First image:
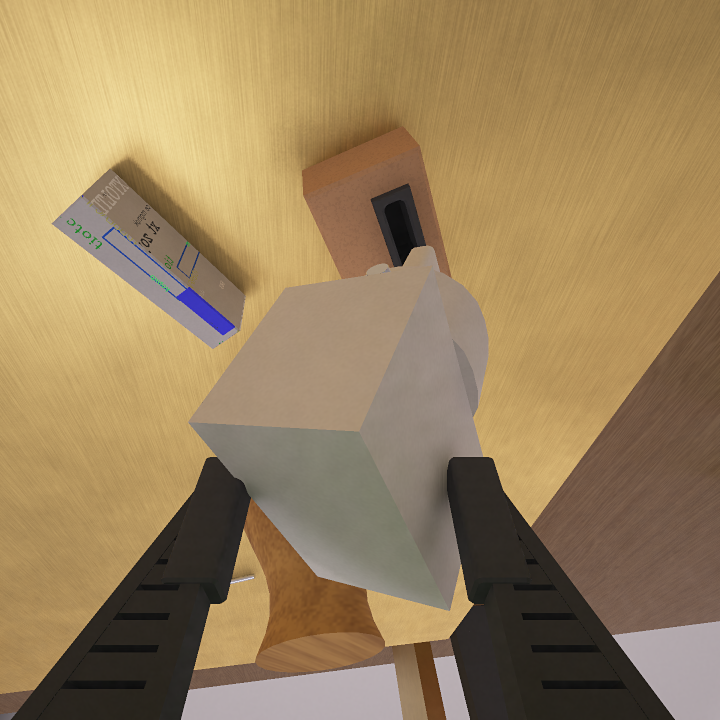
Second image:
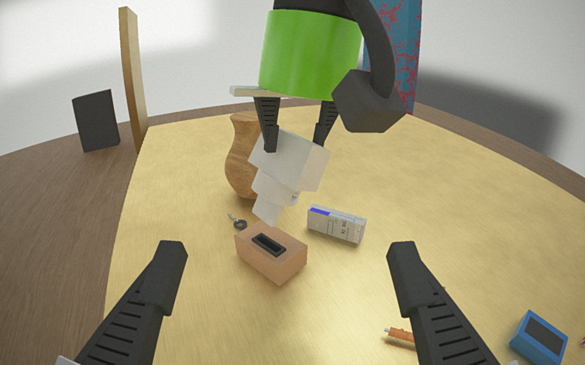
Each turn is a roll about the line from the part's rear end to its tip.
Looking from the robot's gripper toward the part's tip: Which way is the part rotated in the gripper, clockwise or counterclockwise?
counterclockwise
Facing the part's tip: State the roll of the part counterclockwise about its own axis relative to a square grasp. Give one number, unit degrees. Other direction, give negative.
-20.9
